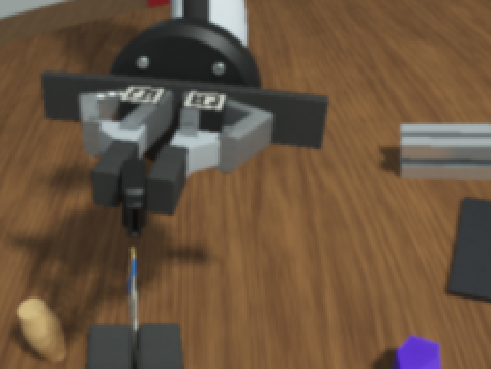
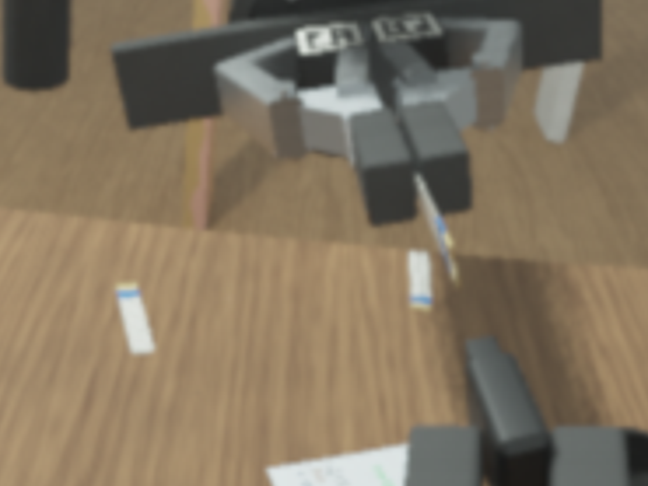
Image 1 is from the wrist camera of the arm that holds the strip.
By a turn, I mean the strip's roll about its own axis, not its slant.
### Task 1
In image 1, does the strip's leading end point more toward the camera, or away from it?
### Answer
Away
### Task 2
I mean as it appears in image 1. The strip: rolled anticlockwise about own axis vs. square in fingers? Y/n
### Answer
No
